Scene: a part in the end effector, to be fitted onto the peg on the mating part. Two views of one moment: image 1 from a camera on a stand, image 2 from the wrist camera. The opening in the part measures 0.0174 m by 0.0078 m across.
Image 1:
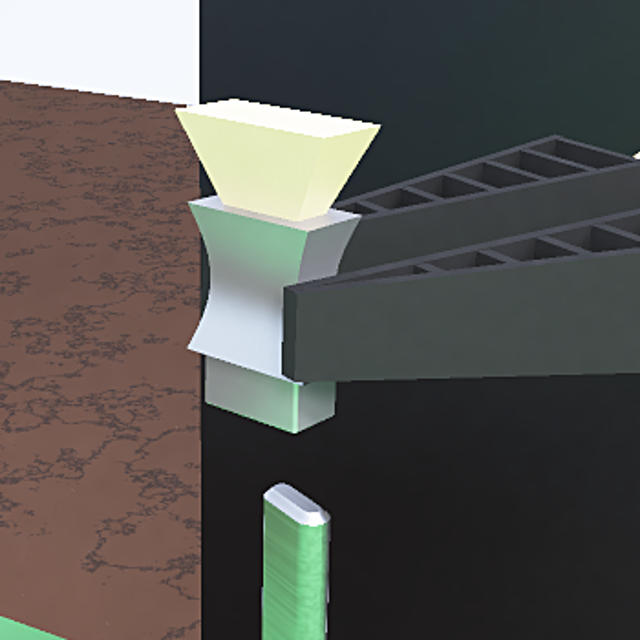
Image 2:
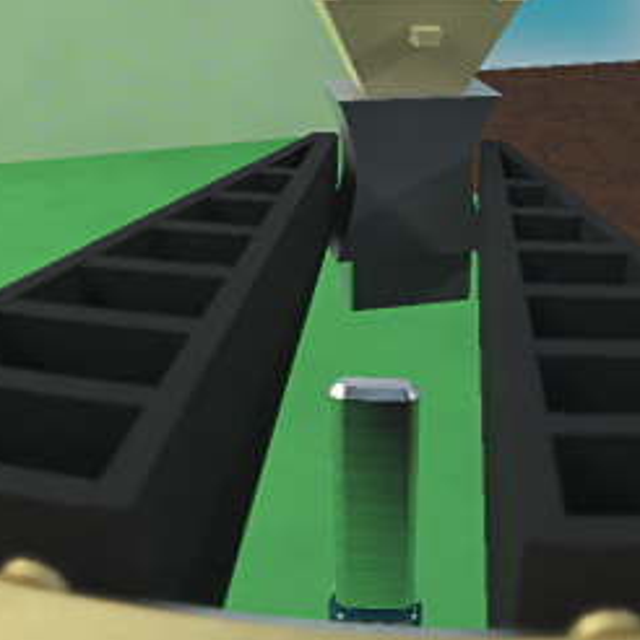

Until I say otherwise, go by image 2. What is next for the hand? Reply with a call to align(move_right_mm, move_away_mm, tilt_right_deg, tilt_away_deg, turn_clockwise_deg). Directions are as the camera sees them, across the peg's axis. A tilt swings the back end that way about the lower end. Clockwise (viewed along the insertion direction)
align(-4.5, -3.2, 0, 1, 17)
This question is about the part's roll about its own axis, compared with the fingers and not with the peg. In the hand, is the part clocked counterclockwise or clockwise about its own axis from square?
Counterclockwise
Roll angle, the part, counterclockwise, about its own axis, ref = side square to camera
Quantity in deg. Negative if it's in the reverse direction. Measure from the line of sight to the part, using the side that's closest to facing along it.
17
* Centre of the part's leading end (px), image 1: (269, 409)
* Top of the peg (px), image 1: (296, 497)
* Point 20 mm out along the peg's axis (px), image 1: (299, 394)
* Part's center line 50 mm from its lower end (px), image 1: (276, 128)
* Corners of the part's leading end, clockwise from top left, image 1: (203, 402), (245, 385), (336, 415), (294, 434)
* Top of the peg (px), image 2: (374, 382)
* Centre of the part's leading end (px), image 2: (402, 292)
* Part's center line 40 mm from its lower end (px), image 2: (410, 64)
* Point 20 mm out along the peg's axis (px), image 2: (375, 280)
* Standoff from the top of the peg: 0.0164 m
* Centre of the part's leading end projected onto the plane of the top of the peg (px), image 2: (400, 374)
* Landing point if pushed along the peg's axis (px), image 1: (268, 492)
